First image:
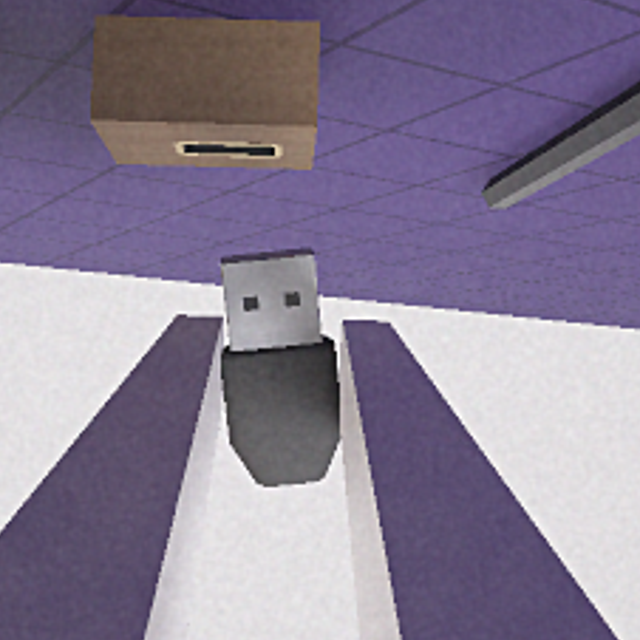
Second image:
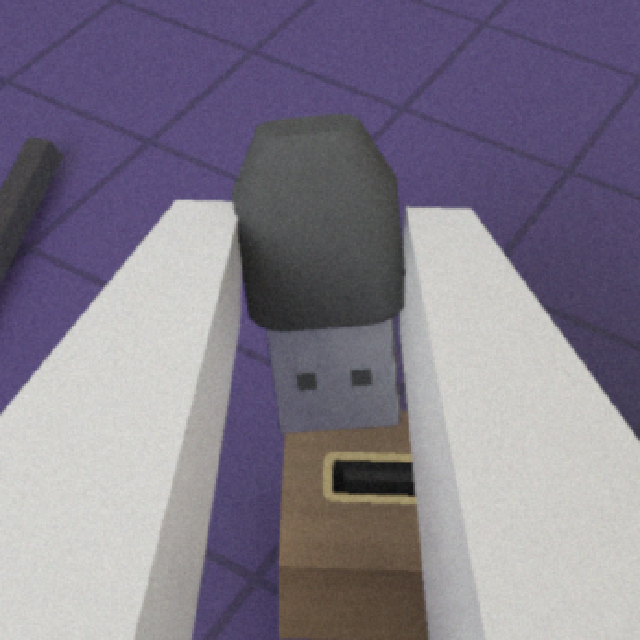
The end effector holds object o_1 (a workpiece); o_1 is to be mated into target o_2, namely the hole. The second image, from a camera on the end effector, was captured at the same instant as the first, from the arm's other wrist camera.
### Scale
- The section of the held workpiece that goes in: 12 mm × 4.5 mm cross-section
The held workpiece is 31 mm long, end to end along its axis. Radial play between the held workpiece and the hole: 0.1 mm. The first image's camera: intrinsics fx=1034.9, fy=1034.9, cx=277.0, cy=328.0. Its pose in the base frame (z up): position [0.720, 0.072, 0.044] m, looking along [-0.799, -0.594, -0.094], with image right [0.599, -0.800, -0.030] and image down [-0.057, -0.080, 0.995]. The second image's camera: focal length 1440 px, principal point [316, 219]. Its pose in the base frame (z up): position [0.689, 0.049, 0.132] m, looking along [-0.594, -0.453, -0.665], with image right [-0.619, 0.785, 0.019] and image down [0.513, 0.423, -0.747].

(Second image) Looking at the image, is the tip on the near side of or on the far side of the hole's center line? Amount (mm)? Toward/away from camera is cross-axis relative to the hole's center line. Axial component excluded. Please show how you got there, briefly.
The second image: tip at [340, 419], hole at [388, 478]
The first image: tip at [266, 254], hole at [229, 149]
Let g be the gap along the axis, d the offset away from the second image's camera, and s the offset to the right in the second image
s ≈ -5.4 mm
In the second image it looks 5.3 mm out along the axis: 0.62 g + 0.78 d + 0.02 s = 5.3
In the first image it looks 13.1 mm out along the axis: 0.97 g + 0.26 d = 13.1
Solving: g = 14.8 mm, d = -4.8 mm
So: 4.8 mm to the near side

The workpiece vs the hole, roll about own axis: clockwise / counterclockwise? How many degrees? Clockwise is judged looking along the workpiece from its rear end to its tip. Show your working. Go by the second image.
Across its tip, its midline runs from [280, 424] to [401, 415]
Matched to the hole, that would run from [280, 424] to [401, 415]
So it's rolled about 0°
So: 0°

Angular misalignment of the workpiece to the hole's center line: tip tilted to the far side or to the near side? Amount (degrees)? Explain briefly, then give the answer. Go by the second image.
Tip at [340, 419]
30 mm back along its center line: [308, 133]
If it were straight, that would be at [351, 189]
The difference has a component of 71.0 px to the far side
At about 7.19 px/mm, that's 71.0 / 7.19 = 9.9 mm
Its rear end leans asin(9.9 / 30) = 19° that way, so its tip points to the near side
So: 19° to the near side
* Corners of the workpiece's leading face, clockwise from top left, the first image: [221, 256], [312, 246], [314, 252], [219, 262]
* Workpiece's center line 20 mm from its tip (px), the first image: [282, 402]
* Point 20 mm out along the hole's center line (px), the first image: [223, 297]
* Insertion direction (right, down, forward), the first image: [0.03, -1.00, 0.09]
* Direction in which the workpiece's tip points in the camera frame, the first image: [-0.10, -0.96, -0.25]
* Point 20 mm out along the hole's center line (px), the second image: [399, 351]
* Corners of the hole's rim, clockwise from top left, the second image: [332, 459], [444, 462], [446, 497], [331, 494]
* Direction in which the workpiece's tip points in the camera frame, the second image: [0.10, 0.92, 0.37]
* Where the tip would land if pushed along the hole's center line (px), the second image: [336, 511]
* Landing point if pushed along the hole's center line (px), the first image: [270, 141]

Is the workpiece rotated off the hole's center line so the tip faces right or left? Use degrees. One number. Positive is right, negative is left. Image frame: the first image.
-8
